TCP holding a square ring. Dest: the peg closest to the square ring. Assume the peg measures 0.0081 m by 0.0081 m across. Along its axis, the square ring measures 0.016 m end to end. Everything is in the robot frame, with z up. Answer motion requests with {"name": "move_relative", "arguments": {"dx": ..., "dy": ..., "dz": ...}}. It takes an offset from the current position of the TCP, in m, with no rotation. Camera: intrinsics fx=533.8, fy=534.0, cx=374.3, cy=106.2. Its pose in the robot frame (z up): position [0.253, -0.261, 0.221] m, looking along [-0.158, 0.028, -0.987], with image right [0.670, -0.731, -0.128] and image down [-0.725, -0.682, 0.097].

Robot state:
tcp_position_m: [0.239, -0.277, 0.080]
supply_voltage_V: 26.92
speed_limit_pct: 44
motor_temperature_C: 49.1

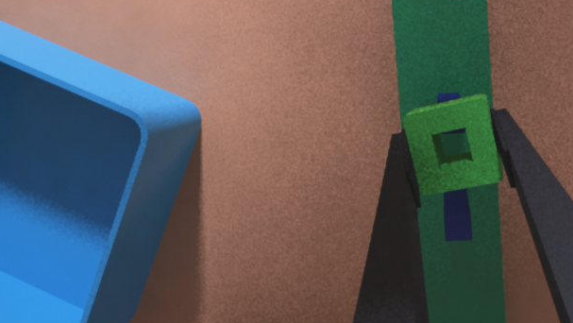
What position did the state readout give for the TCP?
[0.239, -0.277, 0.080]

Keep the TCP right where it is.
{"name": "move_relative", "arguments": {"dx": 0.000, "dy": 0.000, "dz": 0.000}}
